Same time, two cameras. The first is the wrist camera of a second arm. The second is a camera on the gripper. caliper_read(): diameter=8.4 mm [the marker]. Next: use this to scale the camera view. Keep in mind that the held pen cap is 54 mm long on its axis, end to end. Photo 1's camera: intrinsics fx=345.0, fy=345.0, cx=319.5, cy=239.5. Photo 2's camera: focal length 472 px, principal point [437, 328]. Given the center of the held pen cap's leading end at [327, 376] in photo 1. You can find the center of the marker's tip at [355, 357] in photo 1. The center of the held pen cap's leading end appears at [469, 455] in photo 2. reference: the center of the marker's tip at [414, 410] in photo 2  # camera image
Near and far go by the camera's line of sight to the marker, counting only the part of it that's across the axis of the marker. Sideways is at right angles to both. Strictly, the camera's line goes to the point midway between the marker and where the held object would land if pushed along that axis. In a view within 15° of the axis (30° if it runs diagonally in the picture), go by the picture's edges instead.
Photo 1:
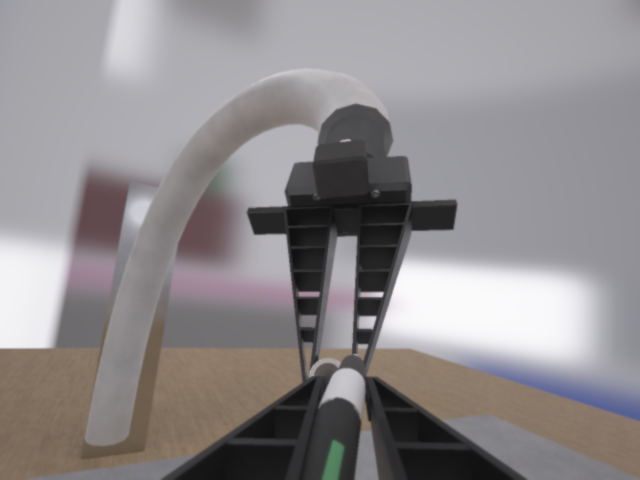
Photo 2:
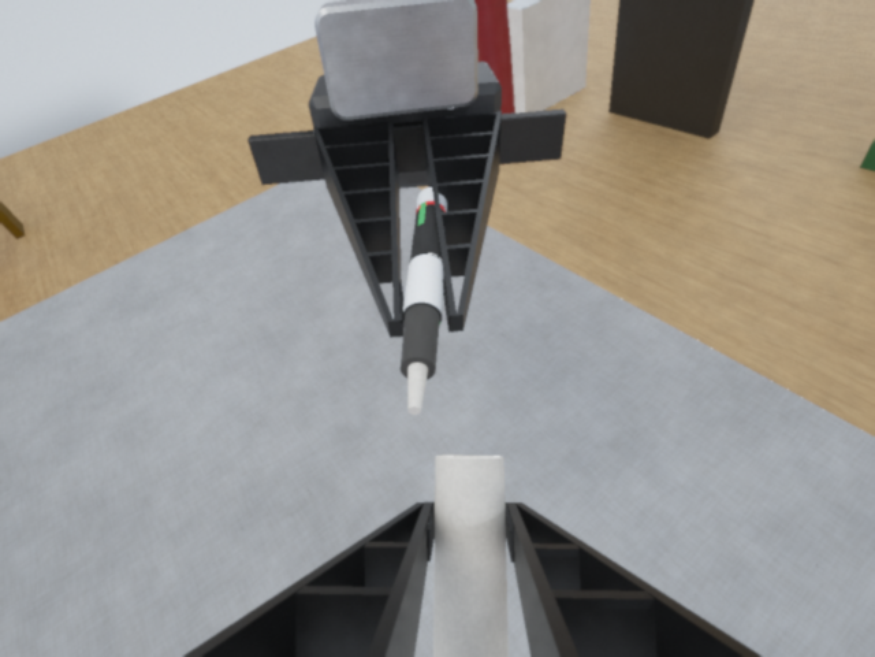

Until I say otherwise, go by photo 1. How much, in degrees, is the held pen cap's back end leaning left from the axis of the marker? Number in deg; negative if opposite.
-12

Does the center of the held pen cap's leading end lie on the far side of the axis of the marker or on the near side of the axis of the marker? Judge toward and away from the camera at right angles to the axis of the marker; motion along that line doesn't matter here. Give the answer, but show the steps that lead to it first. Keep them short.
Photo 1: leading end at [327, 376], marker at [355, 357]
Photo 2: leading end at [469, 455], marker at [414, 410]
Let g be the gap along the axis, d the offset away from photo 1's camera, and s the offset to the right in photo 1
s ≈ -6.6 mm
In photo 1 it looks -9.2 mm out along the axis: 0.28 g - 0.96 d - 0.09 s = -9.2
In photo 2 it looks 7.9 mm out along the axis: 0.79 g + 0.53 d + 0.3 s = 7.9
Solving: g = 4.7 mm, d = 11.6 mm
Final answer: Far side

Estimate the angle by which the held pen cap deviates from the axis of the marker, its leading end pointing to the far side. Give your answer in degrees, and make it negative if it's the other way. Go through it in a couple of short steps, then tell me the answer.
Leading end at [327, 376]
10 mm back along its center line: [331, 384]
If it were straight, that would be at [331, 368]
The difference has a component of 13.2 px to the far side
At about 2.61 px/mm, that's 13.2 / 2.61 = 5.1 mm
Its back end leans asin(5.1 / 10) = 31° that way, so its leading end points to the near side
Final answer: -31

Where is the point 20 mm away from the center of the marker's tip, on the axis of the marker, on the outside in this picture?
[359, 343]

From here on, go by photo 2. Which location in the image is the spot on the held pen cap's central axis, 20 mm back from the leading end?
[470, 567]

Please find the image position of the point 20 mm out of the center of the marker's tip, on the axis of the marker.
[405, 509]

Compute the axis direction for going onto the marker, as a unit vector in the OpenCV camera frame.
[0.03, -0.68, 0.74]

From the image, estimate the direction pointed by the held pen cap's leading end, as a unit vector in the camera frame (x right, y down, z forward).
[0.01, -0.97, 0.25]

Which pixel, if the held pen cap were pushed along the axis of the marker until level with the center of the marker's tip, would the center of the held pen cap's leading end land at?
[469, 435]

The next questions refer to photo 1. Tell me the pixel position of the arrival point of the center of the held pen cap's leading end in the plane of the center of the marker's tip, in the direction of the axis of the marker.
[325, 381]

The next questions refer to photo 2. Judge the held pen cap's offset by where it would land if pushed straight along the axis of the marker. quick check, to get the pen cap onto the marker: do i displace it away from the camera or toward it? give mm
toward the camera, 7.7 mm

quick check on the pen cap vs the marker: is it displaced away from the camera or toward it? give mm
away from the camera, 7.7 mm

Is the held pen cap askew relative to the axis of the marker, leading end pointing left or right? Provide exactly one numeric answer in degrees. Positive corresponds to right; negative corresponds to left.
-1
